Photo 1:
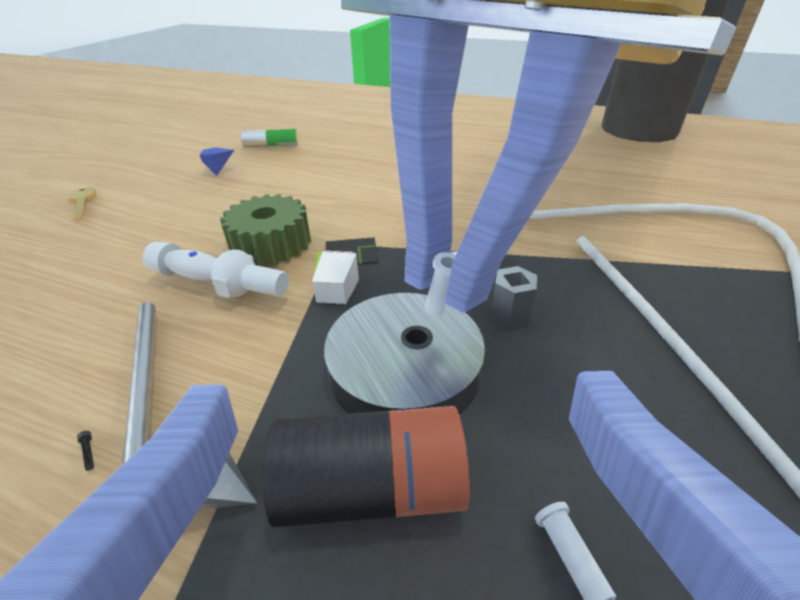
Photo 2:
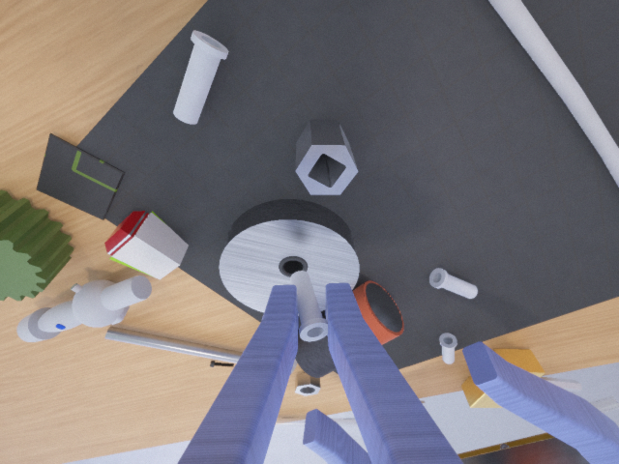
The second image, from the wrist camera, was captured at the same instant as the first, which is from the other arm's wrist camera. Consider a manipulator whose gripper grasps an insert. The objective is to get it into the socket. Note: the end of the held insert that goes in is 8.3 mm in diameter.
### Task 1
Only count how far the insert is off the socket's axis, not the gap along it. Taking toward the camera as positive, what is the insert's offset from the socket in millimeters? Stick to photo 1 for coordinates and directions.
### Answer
-3.4 mm
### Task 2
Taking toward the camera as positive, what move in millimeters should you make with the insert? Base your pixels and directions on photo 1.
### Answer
3.4 mm
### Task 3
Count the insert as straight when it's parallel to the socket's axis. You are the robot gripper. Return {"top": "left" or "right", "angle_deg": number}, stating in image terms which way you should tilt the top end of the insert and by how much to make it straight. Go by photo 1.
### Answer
{"top": "left", "angle_deg": 9}
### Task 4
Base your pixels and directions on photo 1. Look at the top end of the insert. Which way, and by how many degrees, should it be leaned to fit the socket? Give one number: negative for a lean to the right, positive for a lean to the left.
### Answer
+9°
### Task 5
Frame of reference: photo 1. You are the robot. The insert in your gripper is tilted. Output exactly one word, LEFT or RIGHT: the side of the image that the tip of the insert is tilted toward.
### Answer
LEFT
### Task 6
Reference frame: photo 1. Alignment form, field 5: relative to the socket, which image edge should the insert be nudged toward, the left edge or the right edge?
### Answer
Left edge
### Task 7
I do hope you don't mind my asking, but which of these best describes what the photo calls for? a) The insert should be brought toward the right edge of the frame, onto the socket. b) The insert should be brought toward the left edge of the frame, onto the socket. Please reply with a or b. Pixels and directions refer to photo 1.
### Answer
b
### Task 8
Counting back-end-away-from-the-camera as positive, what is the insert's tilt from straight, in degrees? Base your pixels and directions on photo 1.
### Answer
-8 degrees
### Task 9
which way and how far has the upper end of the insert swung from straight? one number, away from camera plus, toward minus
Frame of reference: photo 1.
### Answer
-8°
